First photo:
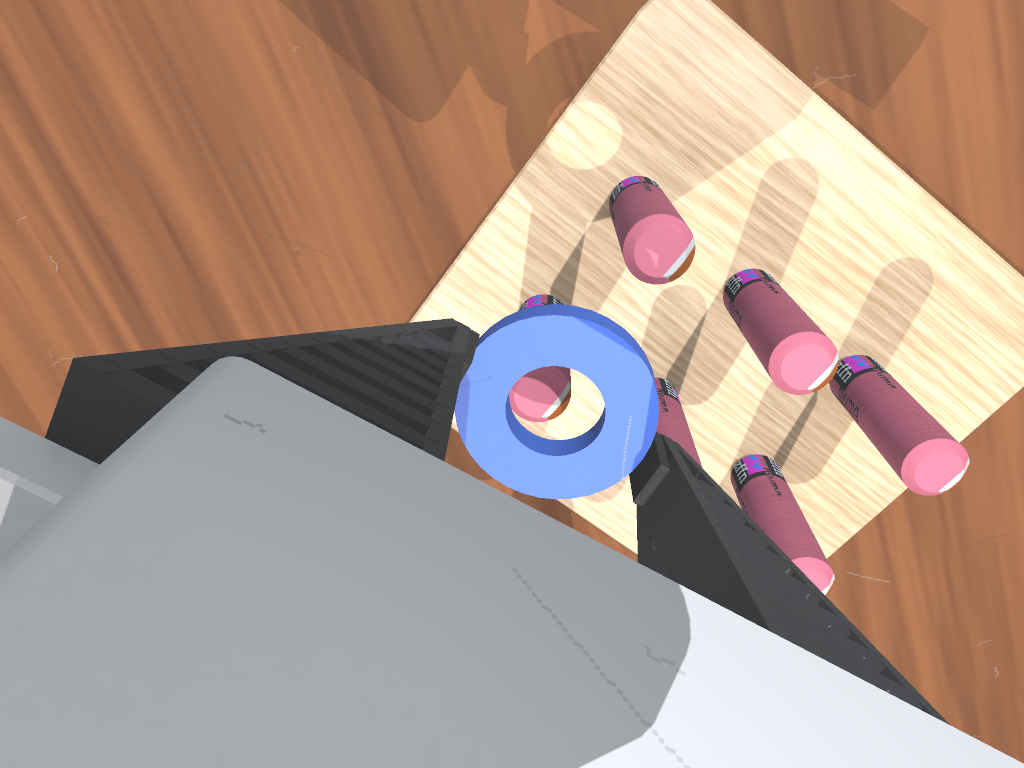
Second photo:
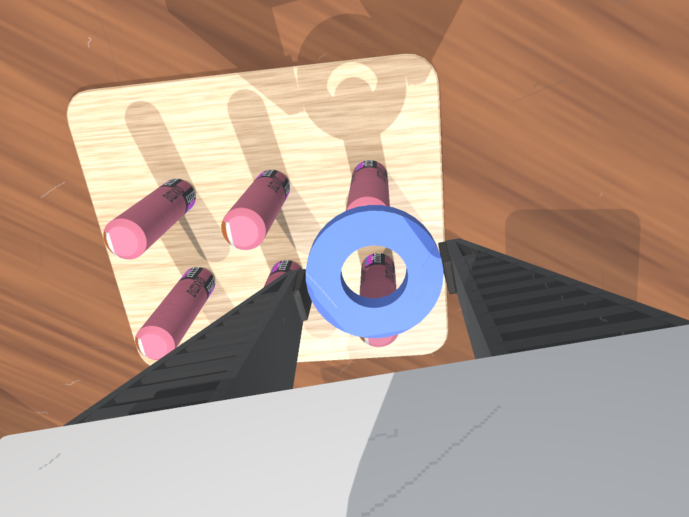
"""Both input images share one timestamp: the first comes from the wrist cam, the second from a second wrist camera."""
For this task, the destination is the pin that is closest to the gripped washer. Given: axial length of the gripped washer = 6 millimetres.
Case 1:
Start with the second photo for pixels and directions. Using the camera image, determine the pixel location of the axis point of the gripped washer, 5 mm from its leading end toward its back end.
[374, 275]

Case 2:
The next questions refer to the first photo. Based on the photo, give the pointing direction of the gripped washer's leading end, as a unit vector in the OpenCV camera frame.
[0.11, -0.41, 0.91]

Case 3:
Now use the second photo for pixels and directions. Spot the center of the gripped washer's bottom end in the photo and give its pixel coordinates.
[373, 268]

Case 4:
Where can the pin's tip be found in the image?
[367, 220]

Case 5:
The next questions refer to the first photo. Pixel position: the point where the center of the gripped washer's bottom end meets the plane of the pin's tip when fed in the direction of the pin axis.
[557, 363]

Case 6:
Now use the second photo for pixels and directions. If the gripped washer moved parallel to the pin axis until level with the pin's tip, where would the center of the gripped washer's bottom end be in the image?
[374, 246]

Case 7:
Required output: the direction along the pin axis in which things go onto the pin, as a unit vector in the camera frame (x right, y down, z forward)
[0.06, -0.39, 0.92]

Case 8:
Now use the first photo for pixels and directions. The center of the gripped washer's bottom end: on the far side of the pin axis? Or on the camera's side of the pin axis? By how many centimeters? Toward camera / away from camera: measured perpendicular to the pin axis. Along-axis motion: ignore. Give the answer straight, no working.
0.76 cm to the camera's side

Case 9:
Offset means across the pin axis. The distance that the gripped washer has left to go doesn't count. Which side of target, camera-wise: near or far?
Near.

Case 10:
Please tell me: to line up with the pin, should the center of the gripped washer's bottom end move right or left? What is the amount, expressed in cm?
0.38 cm left

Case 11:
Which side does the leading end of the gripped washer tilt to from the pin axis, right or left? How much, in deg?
2.8° right

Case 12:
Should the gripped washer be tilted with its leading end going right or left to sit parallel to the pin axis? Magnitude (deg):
2.8° left

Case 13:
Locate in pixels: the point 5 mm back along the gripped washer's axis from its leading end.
[555, 409]

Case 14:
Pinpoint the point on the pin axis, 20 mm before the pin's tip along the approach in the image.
[534, 439]

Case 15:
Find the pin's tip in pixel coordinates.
[537, 396]

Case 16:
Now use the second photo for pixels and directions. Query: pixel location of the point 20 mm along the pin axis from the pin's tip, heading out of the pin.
[366, 245]

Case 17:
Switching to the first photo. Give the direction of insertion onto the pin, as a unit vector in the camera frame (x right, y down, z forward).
[0.06, -0.39, 0.92]

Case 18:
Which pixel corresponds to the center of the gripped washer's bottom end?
[557, 397]

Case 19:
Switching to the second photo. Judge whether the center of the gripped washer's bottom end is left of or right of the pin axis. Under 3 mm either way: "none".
none

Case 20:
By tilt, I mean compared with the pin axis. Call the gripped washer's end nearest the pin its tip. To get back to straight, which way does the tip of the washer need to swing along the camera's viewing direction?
Toward the camera
